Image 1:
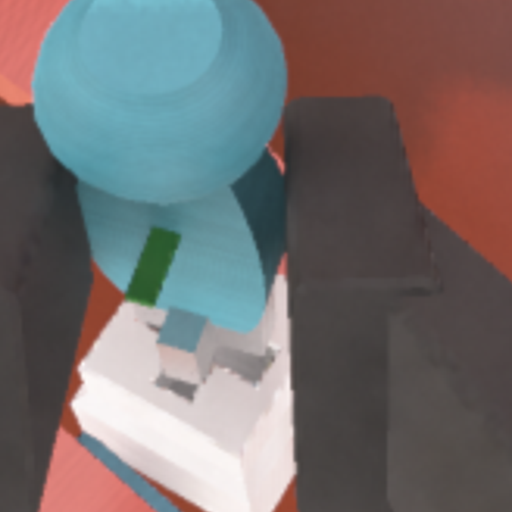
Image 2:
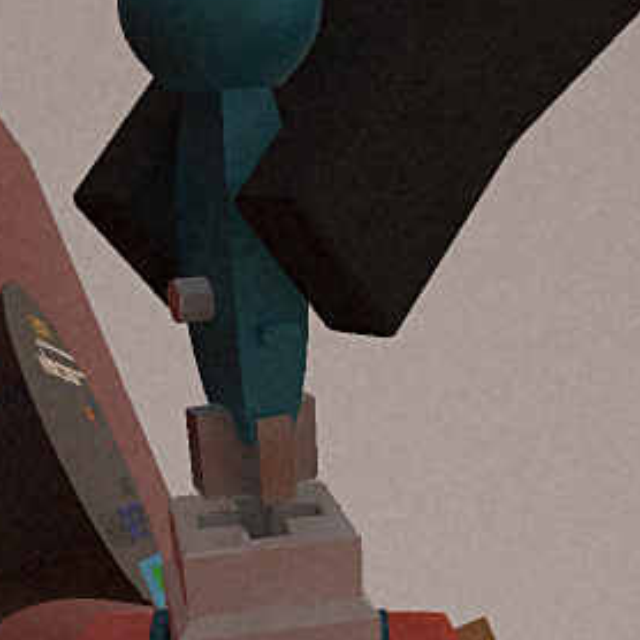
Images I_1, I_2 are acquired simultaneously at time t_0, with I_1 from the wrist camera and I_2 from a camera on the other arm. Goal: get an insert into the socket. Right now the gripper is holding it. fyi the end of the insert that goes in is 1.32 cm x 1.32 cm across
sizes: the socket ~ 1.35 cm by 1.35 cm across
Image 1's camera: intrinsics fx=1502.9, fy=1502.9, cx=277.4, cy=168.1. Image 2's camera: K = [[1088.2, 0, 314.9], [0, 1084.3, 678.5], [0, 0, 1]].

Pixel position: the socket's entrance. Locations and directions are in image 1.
[208, 334]
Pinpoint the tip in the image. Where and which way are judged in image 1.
[206, 322]
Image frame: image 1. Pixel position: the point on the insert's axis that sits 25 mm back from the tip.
[184, 206]
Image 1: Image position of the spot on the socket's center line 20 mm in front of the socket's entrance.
[191, 248]
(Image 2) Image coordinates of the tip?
[256, 485]
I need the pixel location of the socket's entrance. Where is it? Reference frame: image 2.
[258, 514]
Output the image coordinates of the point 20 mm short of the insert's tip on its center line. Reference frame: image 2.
[241, 294]
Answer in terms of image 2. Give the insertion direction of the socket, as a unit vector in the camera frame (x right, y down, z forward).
[0.04, 0.87, 0.49]
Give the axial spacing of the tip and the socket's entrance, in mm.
3
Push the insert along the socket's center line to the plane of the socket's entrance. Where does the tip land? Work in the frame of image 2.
[258, 513]
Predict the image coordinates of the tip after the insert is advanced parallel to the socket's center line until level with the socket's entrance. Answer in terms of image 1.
[208, 334]
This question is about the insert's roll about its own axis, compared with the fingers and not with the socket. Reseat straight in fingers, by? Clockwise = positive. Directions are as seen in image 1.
-19°
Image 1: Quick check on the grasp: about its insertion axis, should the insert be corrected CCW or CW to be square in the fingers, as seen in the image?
CCW
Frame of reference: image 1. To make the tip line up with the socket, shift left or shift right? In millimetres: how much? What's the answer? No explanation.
0 mm
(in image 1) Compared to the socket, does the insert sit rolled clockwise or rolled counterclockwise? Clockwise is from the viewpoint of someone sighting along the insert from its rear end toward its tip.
Counterclockwise
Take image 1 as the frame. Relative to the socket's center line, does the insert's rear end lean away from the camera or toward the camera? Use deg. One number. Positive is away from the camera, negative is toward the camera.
0
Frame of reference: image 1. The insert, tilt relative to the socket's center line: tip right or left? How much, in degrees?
0°
